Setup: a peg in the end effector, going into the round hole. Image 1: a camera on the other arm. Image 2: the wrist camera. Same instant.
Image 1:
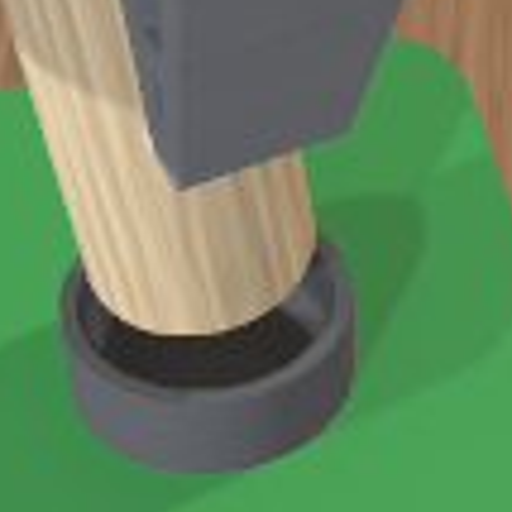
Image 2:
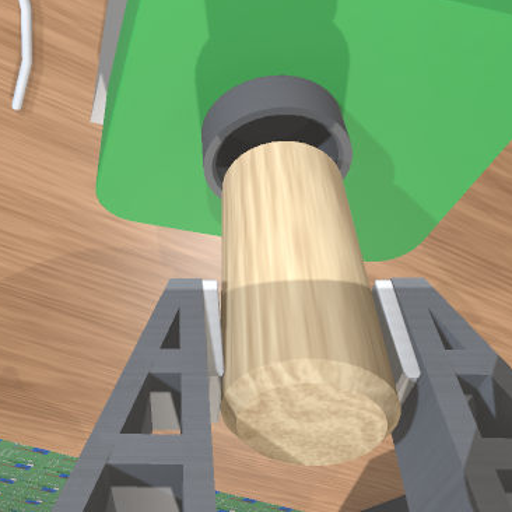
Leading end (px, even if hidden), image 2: (280, 184)
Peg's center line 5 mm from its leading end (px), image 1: (194, 223)
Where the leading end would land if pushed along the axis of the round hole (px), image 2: (277, 165)
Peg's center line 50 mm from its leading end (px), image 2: (308, 417)
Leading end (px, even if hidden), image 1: (202, 256)
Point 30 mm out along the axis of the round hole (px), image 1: (185, 58)
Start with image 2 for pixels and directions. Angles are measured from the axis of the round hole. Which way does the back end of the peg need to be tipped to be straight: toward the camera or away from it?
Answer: The back end needs to be tipped away from the camera.
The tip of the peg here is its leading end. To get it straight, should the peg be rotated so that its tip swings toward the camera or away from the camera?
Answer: Toward the camera
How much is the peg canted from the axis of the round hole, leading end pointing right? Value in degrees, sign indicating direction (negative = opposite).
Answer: +2
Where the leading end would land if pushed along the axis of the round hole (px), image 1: (206, 295)
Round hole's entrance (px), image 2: (276, 164)
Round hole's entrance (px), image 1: (205, 296)
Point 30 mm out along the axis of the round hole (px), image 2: (299, 288)
